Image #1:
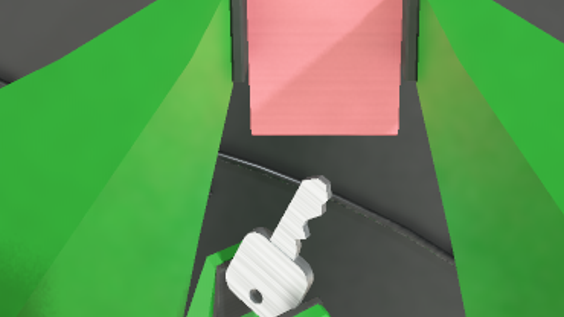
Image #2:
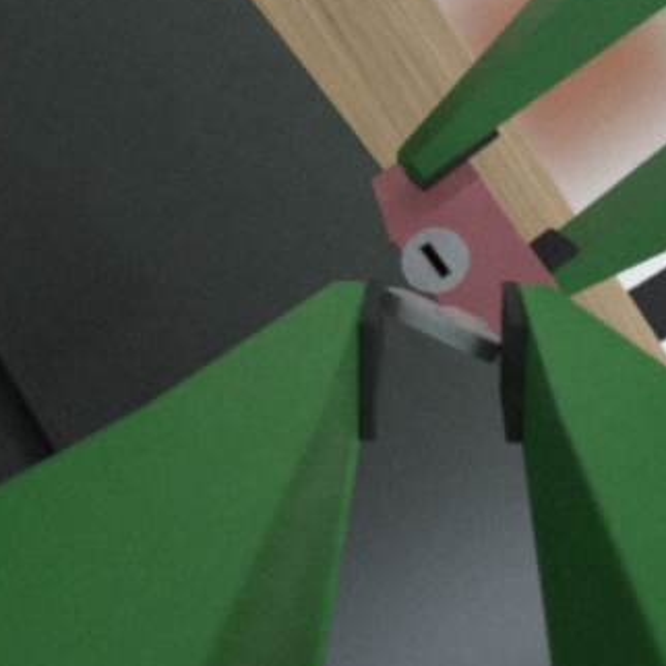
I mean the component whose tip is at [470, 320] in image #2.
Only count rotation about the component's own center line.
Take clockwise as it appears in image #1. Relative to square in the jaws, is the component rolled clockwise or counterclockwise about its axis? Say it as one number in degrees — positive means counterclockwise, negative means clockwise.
25
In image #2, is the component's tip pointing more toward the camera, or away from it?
Away
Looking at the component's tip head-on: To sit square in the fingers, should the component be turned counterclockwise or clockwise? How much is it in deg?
25° clockwise
